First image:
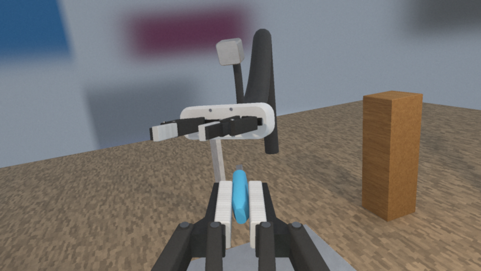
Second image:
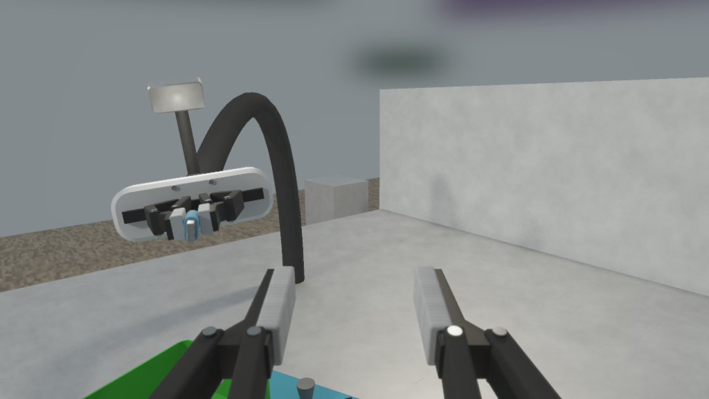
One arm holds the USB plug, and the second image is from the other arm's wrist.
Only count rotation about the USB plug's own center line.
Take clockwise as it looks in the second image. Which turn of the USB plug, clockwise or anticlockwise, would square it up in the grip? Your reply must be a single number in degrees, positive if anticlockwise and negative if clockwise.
10.7

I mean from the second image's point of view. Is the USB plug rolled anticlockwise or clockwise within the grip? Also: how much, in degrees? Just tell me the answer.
Clockwise, 10.7°

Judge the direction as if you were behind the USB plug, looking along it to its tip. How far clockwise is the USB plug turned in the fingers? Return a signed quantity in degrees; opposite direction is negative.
-10.7
